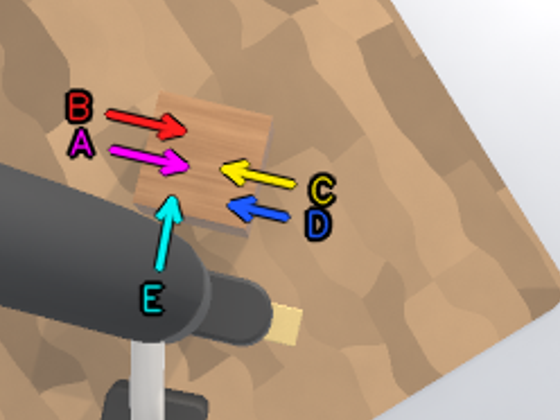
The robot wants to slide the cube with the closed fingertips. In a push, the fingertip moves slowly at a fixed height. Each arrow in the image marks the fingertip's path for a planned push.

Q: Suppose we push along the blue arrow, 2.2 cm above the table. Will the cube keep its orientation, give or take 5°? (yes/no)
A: no
